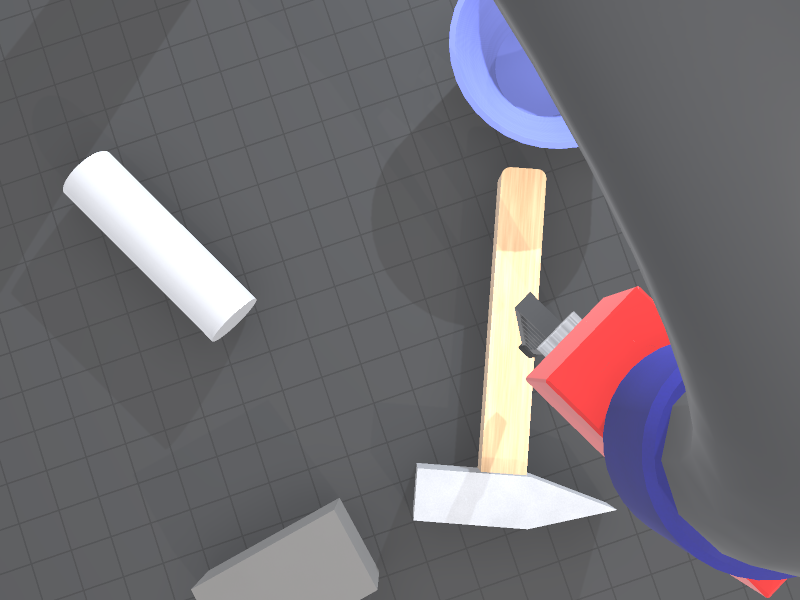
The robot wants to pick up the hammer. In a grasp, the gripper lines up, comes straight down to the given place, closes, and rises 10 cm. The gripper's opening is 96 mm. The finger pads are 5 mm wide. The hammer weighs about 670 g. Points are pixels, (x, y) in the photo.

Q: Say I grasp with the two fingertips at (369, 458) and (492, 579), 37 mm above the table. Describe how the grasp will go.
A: The fingers miss it, and close on air.
